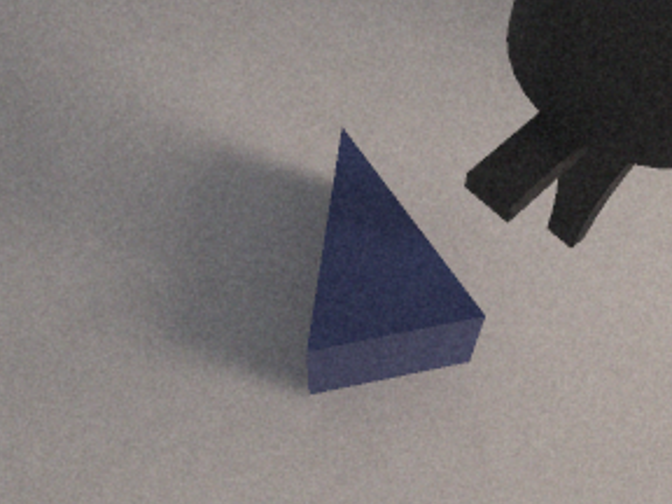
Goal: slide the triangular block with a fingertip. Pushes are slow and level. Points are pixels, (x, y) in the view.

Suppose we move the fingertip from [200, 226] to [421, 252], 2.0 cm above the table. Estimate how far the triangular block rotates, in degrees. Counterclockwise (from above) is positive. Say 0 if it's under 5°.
-52
